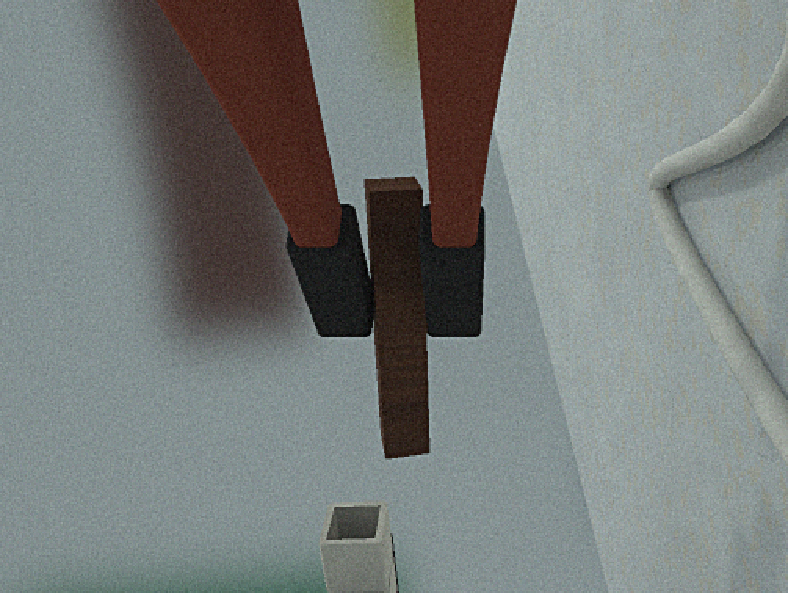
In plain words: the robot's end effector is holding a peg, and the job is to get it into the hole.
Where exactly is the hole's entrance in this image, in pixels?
(354, 522)
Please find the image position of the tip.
(404, 443)
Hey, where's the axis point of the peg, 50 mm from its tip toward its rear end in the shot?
(392, 185)
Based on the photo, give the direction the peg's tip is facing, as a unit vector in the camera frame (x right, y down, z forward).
[0.00, 0.90, 0.44]
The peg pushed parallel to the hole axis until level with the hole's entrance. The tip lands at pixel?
(409, 490)
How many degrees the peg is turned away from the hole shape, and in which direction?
12° counterclockwise
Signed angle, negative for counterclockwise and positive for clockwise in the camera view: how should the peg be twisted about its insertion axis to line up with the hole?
12°
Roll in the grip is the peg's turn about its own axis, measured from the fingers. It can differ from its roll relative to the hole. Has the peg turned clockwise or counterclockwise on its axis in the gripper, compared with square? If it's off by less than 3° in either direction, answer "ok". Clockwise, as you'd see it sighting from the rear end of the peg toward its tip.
Counterclockwise
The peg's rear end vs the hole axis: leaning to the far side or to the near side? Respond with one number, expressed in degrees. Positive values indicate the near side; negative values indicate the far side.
+1
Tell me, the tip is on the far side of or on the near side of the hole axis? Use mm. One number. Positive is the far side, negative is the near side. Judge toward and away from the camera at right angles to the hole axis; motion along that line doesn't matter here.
+7
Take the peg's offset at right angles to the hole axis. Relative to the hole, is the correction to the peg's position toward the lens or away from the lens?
Toward the lens
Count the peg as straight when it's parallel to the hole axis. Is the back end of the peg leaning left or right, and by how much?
Right, 2°
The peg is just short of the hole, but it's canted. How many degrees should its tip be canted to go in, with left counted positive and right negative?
-2°
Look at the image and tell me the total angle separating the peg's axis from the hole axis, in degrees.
2°
